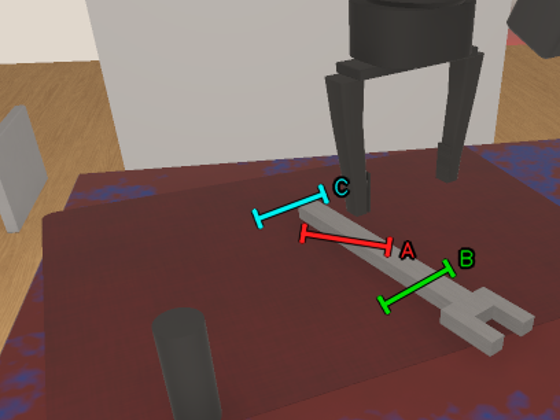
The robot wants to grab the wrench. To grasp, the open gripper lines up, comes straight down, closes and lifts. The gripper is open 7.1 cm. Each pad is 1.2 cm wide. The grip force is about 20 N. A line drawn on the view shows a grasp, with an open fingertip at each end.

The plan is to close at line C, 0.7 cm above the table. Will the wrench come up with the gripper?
No
